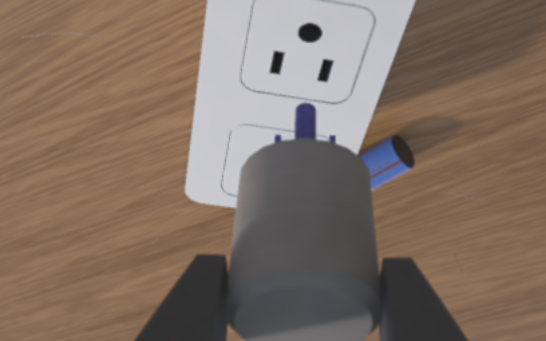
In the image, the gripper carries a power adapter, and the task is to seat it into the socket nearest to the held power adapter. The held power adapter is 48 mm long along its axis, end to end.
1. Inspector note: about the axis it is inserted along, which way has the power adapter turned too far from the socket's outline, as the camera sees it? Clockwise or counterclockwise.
counterclockwise
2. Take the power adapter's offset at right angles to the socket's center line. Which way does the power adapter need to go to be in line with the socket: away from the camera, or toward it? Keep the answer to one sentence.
It needs to go toward the camera.
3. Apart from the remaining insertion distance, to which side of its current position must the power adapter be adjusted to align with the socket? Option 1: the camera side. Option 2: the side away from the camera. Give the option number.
1
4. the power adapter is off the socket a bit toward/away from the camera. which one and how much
away, 5.0 mm
